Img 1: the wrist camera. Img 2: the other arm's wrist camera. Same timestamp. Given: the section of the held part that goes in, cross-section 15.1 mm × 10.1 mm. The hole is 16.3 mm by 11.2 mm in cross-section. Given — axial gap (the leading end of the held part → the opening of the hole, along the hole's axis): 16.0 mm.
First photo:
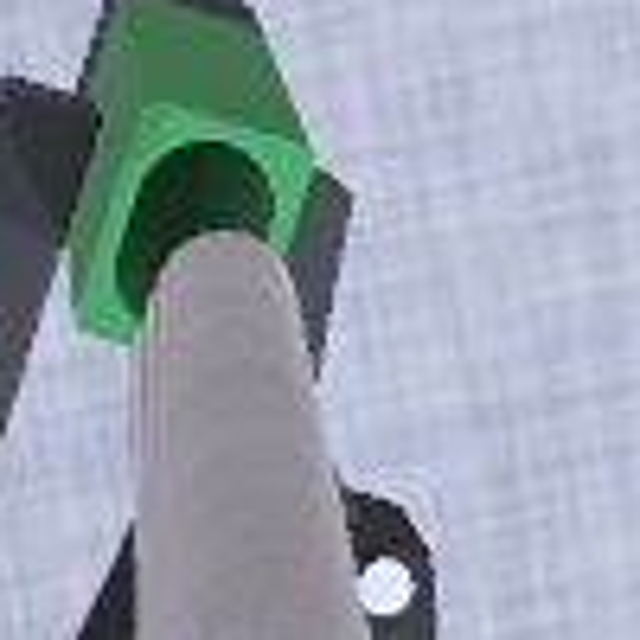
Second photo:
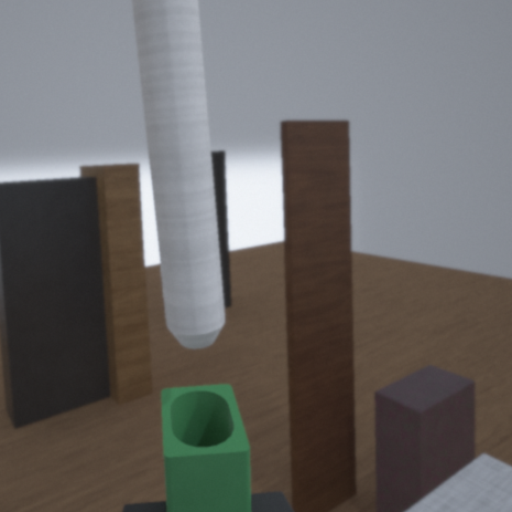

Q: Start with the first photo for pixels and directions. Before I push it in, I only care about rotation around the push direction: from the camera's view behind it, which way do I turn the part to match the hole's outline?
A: Counterclockwise
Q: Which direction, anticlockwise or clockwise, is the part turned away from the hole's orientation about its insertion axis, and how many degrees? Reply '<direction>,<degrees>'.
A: clockwise,2
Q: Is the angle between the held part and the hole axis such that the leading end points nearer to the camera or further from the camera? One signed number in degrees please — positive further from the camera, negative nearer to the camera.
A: 1
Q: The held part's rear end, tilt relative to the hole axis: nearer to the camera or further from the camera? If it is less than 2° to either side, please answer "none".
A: none
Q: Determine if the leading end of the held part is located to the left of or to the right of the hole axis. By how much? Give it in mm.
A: left, 0.2 mm
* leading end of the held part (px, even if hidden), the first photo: (210, 314)
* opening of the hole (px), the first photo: (194, 239)
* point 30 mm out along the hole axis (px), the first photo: (231, 388)
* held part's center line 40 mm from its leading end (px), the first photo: (239, 555)
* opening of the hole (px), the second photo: (201, 416)
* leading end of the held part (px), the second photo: (196, 335)
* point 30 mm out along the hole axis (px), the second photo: (194, 260)
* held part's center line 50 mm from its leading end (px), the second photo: (168, 46)
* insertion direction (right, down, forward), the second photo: [0.05, 0.99, 0.16]
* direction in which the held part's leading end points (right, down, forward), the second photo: [0.10, 0.98, 0.17]
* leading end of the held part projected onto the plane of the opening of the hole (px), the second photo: (200, 416)
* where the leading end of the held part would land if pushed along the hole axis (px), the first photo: (192, 240)
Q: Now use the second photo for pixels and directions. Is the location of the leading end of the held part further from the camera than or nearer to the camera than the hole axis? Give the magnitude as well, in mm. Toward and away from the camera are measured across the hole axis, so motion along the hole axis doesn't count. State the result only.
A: nearer, 0.2 mm
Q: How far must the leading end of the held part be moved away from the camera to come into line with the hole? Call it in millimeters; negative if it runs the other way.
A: 0.2
